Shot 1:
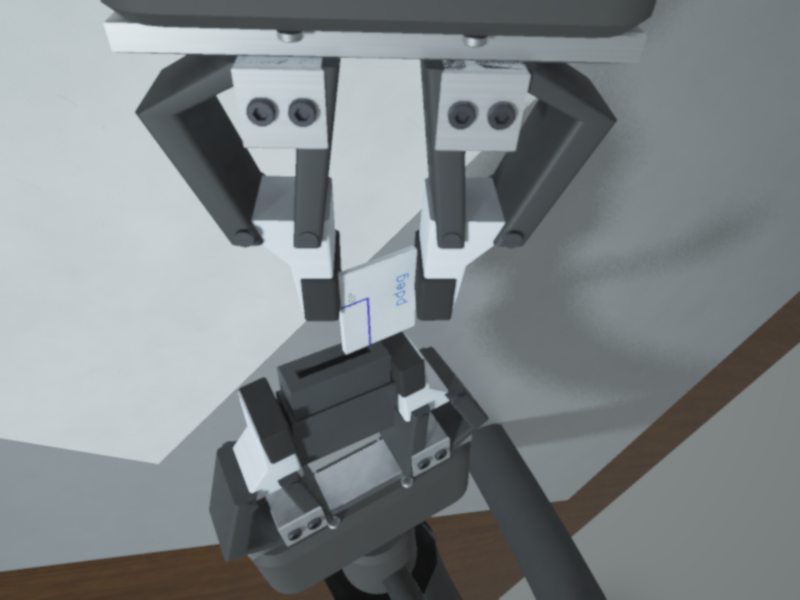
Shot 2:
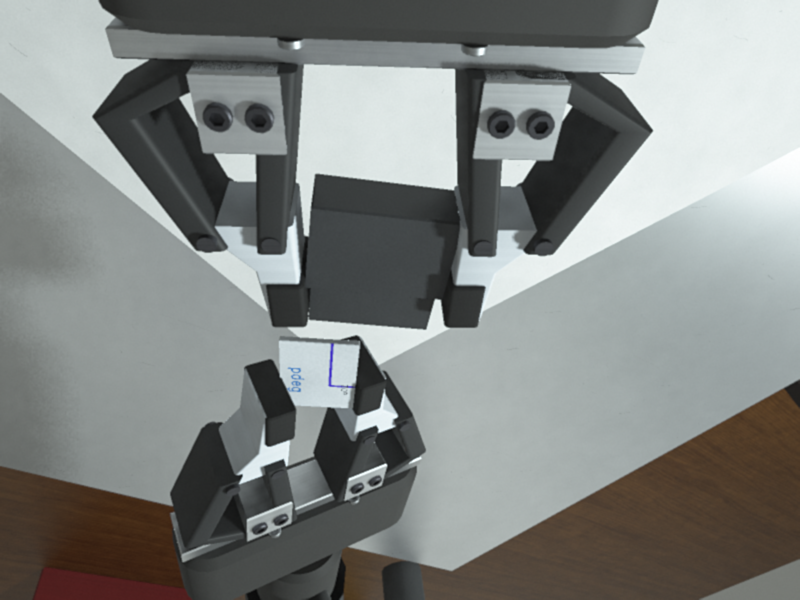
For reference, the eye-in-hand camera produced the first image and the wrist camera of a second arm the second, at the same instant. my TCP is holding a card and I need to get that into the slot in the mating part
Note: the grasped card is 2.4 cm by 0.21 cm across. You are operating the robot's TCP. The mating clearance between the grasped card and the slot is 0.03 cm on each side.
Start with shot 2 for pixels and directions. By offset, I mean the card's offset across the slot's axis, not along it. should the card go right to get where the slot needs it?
yes
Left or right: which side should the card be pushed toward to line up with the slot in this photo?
right
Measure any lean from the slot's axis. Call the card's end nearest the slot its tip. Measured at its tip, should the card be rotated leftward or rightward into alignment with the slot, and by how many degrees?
Rightward, 2.3°
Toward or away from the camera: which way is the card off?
Toward the camera
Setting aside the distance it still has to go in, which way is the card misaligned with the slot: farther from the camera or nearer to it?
Nearer
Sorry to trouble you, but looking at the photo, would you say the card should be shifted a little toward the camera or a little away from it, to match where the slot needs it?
away
